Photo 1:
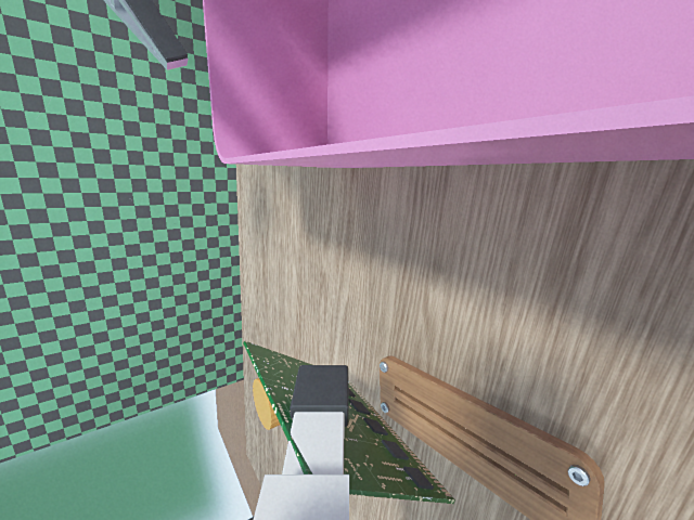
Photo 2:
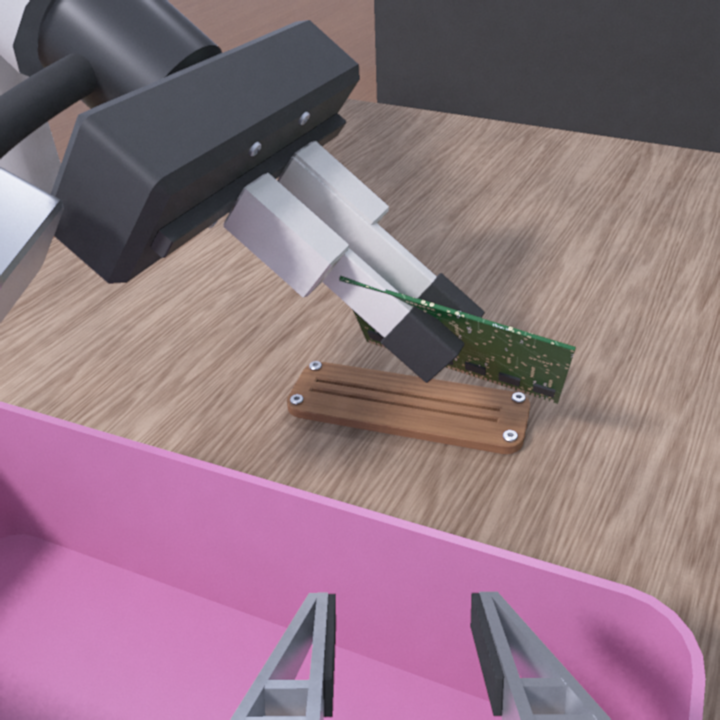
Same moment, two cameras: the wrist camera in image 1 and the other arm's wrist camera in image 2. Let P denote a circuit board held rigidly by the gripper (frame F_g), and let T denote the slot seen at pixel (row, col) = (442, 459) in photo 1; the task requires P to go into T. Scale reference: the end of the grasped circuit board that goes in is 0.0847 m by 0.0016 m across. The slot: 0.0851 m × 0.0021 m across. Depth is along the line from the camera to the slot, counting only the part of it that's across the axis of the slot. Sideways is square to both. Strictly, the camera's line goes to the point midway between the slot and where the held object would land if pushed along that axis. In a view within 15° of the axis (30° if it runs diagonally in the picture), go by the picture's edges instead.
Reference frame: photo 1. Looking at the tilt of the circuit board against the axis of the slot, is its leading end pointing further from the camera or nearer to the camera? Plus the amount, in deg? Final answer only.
25 degrees further
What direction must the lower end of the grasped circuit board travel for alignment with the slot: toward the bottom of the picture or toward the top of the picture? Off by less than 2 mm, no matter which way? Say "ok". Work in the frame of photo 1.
Down
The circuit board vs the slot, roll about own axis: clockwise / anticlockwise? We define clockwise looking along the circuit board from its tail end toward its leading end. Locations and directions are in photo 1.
Clockwise
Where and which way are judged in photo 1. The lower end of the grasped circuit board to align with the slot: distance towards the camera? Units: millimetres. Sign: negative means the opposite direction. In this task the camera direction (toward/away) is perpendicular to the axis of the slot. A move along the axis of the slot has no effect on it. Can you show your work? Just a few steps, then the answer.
Photo 1: leading end at x=387, y=425, slot at x=459, y=442
Photo 2: leading end at x=459, y=370, slot at x=405, y=393
Let g be the gap along the axis, d the offset away from photo 1's camera, and s the offset downward in photo 1
s ≈ -21.3 mm
In photo 1 it looks 23.7 mm out along the axis: 0.76 g + 0.65 d + 0.05 s = 23.7
In photo 2 it looks 22.9 mm across the axis (right is positive): 0.83 d - 0.56 s = 22.9
Solving: g = 21.3 mm, d = 13.2 mm
So: 13.2
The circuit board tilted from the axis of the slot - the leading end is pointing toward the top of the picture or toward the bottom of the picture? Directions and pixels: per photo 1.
Down
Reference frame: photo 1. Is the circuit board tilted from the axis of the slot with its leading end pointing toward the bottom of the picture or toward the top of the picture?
Down
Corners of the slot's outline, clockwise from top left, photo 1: x=396, y=398, x=560, y=505, x=560, y=510, x=396, y=402
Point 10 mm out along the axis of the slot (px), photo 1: x=445, y=452
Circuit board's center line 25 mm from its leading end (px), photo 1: x=349, y=415
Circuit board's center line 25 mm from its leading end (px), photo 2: x=457, y=351
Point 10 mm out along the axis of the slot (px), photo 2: x=405, y=376
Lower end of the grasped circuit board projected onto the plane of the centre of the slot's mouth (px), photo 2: x=457, y=408
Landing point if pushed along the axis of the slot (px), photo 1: x=418, y=407
